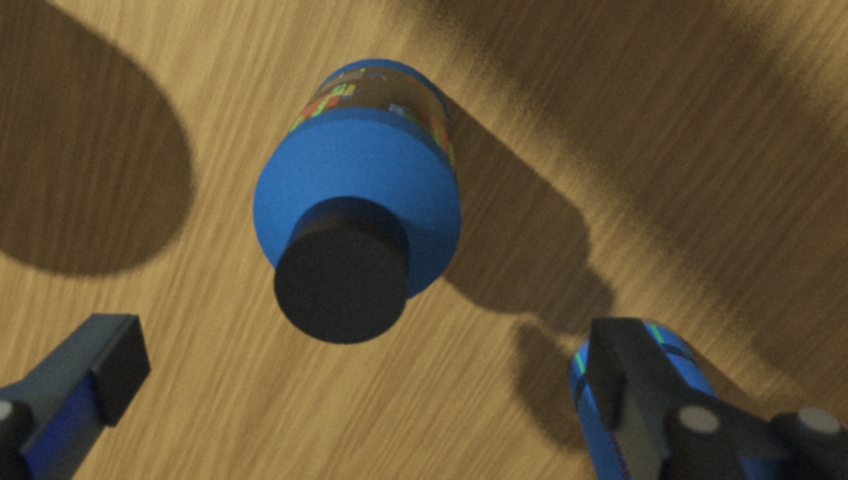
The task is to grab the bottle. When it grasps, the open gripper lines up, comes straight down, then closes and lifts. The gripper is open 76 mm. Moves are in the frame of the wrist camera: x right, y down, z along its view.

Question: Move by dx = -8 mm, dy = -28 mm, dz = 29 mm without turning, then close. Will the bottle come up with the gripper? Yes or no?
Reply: No

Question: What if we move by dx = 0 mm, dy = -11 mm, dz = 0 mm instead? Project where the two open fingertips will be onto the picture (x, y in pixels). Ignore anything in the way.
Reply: (146, 276) and (587, 279)

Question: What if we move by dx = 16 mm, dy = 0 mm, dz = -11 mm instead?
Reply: (215, 353) and (705, 357)

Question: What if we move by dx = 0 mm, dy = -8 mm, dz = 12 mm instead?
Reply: (172, 292) and (571, 295)

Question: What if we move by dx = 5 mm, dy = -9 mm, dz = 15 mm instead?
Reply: (204, 281) and (590, 284)
